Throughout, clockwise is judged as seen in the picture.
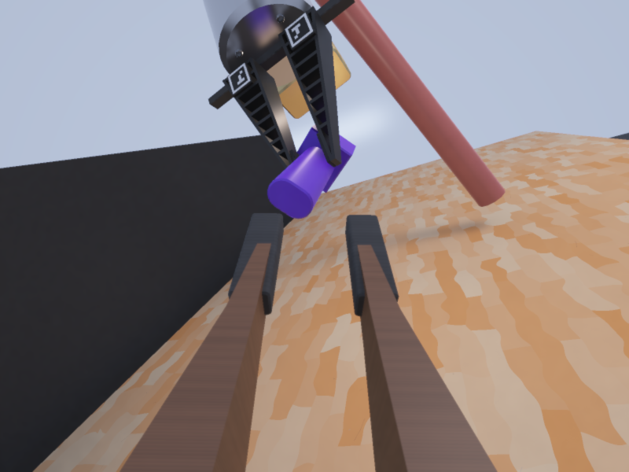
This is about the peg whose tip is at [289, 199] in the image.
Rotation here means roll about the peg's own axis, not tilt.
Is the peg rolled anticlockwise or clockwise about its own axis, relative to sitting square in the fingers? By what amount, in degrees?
Anticlockwise, 26.1 degrees
